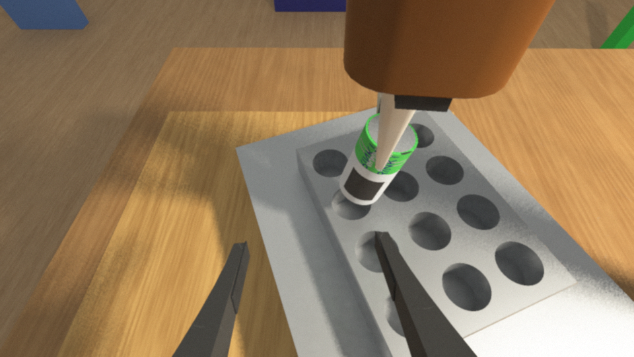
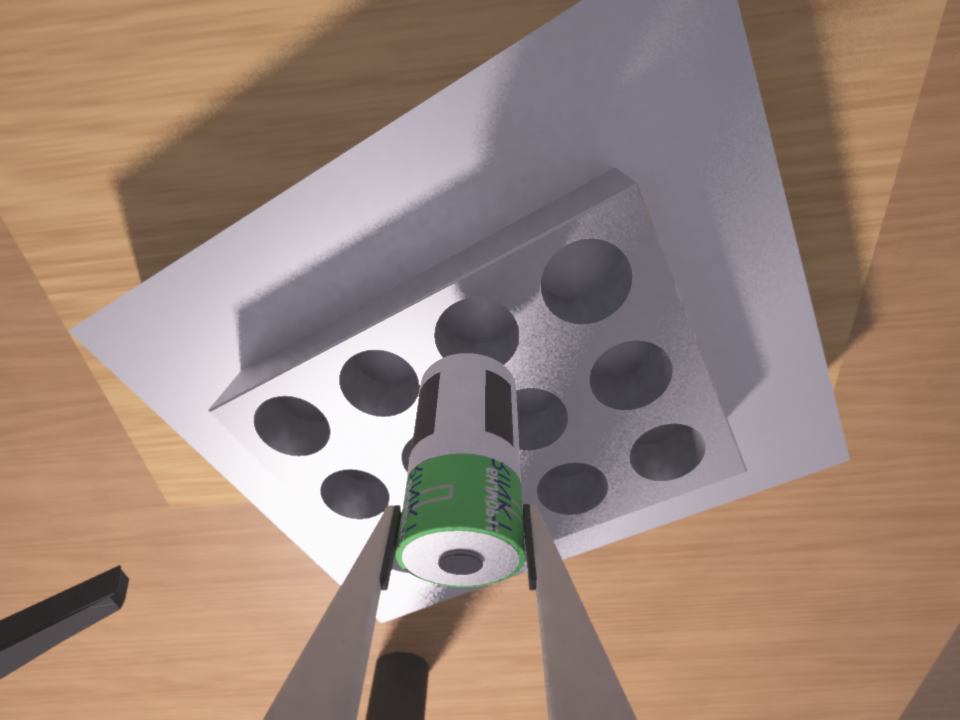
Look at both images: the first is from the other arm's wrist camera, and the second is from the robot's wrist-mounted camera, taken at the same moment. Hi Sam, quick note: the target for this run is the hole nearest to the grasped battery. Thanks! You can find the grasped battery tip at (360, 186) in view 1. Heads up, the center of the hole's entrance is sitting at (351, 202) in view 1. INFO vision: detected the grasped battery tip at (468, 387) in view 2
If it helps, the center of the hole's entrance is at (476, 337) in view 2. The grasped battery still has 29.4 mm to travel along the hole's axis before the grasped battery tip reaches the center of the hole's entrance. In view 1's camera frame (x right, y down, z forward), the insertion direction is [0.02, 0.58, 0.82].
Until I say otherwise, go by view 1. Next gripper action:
Tilt the grasped battery's back end 13 deg to the left, pivoting on its tip. Move the grasped battery 5 mm to the left and 2 mm away from the viewer. Then push it straight in.
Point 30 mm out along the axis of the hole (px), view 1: (354, 182)
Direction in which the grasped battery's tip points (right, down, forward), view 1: [-0.19, 0.54, 0.82]
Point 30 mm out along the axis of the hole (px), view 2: (475, 377)
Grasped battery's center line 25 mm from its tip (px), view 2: (465, 446)
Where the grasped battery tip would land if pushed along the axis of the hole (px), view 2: (470, 347)
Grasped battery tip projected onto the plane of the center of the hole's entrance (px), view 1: (356, 205)
